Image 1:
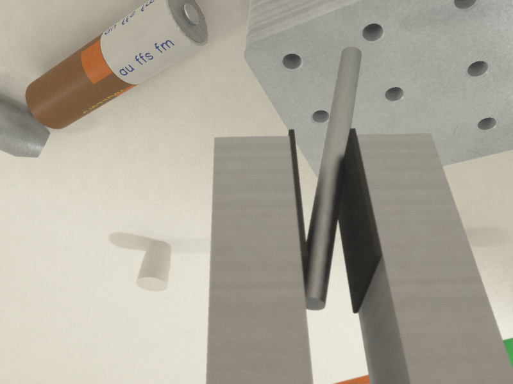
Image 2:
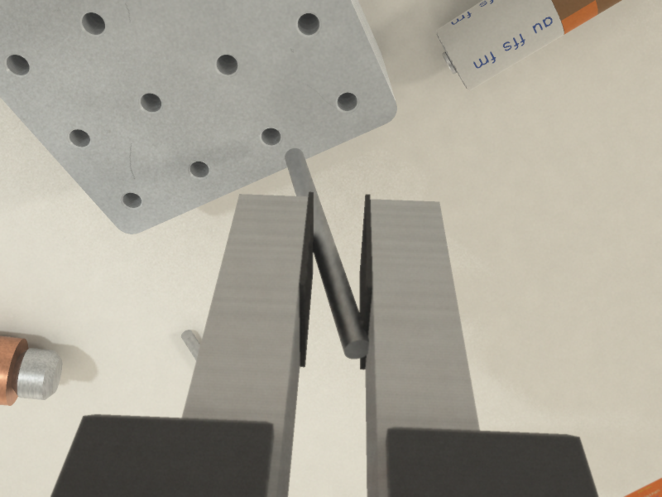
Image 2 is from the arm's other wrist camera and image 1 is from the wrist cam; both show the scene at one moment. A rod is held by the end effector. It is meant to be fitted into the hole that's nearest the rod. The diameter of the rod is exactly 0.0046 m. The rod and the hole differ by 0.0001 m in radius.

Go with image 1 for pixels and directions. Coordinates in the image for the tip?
(351, 55)
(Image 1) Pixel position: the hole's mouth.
(372, 33)
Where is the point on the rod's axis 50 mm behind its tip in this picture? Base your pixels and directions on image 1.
(320, 239)
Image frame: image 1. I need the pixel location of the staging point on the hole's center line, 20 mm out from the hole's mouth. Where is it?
(381, 89)
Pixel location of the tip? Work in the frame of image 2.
(294, 156)
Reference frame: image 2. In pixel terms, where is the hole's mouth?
(271, 137)
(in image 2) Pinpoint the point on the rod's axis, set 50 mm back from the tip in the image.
(341, 301)
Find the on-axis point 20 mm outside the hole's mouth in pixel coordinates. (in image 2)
(269, 182)
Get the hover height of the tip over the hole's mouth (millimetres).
8.8 mm
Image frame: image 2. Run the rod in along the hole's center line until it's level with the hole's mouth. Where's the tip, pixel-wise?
(293, 138)
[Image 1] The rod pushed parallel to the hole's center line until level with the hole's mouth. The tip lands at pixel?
(349, 32)
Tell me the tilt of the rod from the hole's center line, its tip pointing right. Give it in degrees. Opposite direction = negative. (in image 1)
8.8
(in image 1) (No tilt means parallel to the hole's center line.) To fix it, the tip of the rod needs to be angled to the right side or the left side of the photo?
It needs to be angled to the left side.
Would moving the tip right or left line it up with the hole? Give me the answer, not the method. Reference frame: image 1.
Right
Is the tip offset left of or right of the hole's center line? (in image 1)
Left
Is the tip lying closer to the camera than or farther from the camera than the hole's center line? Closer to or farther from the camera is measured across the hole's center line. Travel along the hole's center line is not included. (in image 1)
Closer
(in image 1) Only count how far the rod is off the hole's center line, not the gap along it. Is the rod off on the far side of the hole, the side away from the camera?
No
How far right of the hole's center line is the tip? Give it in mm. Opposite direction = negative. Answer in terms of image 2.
5.6
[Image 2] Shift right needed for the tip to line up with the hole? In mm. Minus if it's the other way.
-5.6
